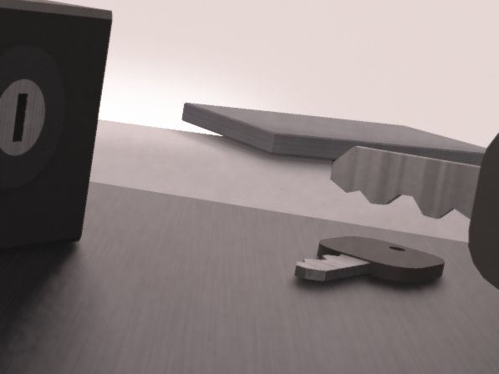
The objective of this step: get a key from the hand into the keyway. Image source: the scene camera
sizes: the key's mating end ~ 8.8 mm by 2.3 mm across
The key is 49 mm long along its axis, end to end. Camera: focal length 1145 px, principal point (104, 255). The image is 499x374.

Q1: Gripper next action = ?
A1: Swing the key's rear end 2.6° down in the image and 2.2° closer to the camera, pivoting on its leading end. Move the key 3.5 mm down in the image and 0.5 mm farther from the camera. Then push it straight in.
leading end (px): (334, 170)
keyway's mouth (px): (19, 117)
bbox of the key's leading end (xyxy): [330, 162, 338, 179]
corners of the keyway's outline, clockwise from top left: (18, 93), (27, 93), (21, 141), (12, 141)
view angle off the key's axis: 68.5°
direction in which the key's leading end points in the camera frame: [-0.83, -0.21, 0.53]
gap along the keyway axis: 65.8 mm
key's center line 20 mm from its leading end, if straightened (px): (455, 198)
